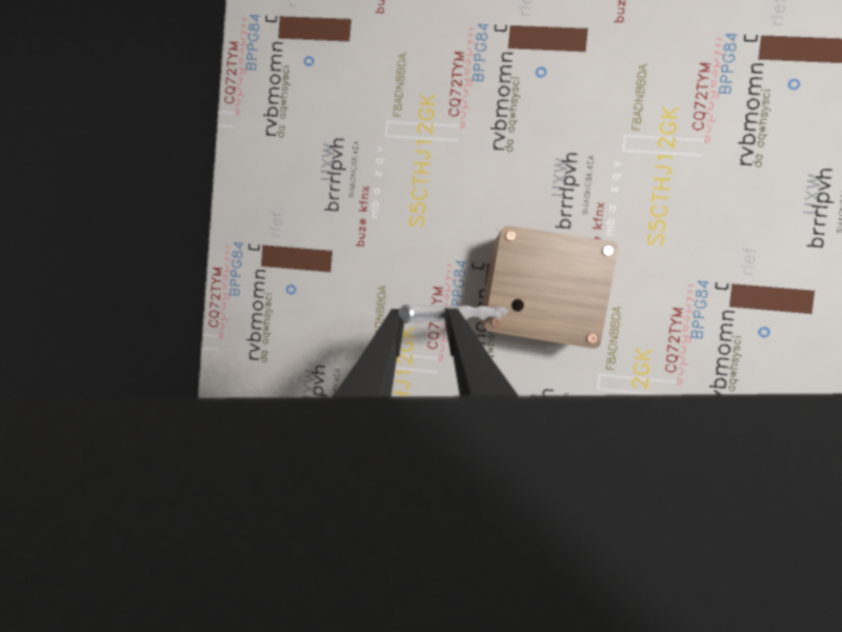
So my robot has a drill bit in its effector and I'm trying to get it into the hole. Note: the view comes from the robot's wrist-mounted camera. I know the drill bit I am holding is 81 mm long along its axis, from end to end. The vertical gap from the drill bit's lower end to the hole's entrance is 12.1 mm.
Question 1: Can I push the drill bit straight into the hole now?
Not yet. Swing the drill bit's rear end 33° right, pivoting on its leading end. Shift the drill bit 9.3 mm right and 4.1 mm up in the image. Then push it straight in.
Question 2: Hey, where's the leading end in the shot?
x=503, y=313
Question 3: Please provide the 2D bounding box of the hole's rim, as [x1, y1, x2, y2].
[510, 298, 524, 311]
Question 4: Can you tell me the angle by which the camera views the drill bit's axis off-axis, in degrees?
25
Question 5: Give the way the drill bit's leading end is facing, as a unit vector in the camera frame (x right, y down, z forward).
[0.60, 0.00, 0.80]
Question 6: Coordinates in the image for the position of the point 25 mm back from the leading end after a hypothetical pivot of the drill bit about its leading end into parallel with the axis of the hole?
x=510, y=314
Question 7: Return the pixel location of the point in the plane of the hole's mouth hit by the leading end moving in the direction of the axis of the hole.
x=500, y=312
